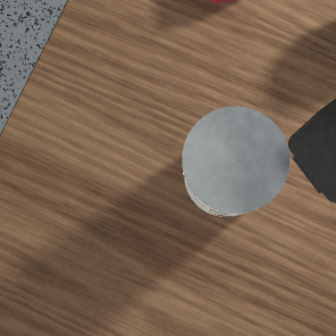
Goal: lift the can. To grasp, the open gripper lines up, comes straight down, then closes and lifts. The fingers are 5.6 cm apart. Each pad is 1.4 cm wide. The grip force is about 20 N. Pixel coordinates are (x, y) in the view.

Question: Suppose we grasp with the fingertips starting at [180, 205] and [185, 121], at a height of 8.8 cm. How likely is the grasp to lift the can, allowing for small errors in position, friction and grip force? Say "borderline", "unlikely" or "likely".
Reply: borderline
